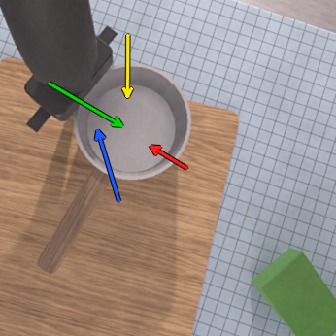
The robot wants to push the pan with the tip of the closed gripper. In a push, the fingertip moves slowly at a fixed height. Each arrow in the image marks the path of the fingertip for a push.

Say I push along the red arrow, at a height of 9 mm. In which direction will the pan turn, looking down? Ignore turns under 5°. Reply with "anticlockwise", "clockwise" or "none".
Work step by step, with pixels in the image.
The push goes from [186, 167] to [151, 146].
In the image, it goes mostly left.
The center of mass is at [128, 131].
The push's line passes through the center of mass.
Pushing left, through the center of mass, slides it with almost no turn.
Answer: none
